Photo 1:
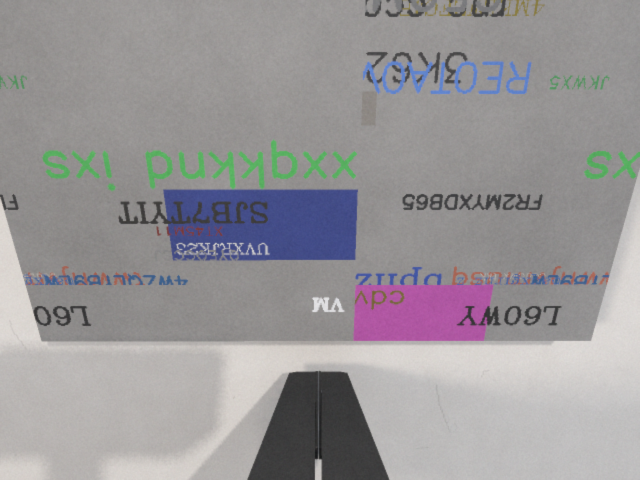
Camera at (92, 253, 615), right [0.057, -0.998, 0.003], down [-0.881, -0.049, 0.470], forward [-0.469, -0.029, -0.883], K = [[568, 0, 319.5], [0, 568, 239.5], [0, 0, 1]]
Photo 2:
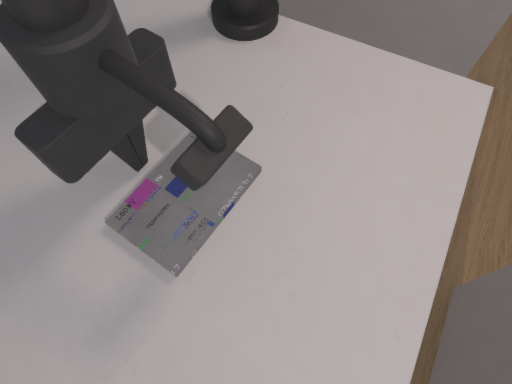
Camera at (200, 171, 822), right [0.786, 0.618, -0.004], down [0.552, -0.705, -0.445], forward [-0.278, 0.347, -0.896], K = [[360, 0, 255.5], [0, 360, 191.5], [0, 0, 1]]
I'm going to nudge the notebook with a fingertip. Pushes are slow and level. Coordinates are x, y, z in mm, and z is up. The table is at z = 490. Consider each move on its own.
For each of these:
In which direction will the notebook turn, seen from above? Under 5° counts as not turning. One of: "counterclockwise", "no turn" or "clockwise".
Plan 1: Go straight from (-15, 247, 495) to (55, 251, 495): no turn
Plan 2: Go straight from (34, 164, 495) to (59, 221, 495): counterclockwise
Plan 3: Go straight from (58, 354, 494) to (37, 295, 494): counterclockwise
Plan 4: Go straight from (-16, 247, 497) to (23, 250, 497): no turn
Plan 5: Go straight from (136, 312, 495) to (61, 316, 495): counterclockwise
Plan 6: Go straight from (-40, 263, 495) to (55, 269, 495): clockwise
